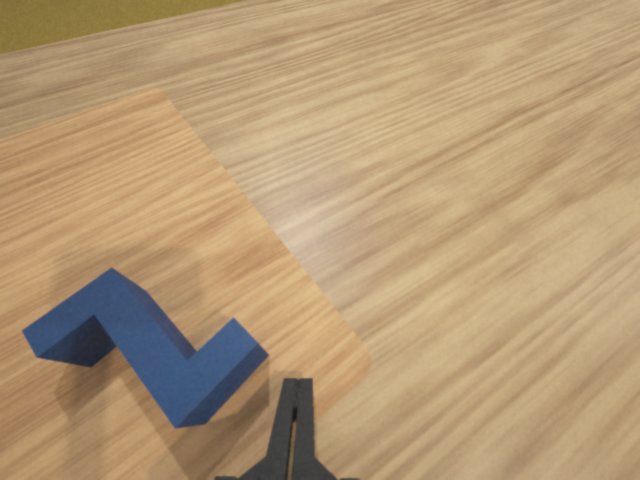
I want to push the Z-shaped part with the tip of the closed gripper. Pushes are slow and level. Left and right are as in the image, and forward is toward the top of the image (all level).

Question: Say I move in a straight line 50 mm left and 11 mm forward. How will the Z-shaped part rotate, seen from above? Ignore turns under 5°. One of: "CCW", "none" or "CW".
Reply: none

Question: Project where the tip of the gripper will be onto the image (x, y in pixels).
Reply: [201, 361]

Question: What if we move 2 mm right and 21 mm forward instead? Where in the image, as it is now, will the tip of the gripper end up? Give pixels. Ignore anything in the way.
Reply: [302, 340]

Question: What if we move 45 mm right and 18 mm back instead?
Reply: [393, 429]

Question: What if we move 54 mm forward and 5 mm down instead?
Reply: [302, 287]
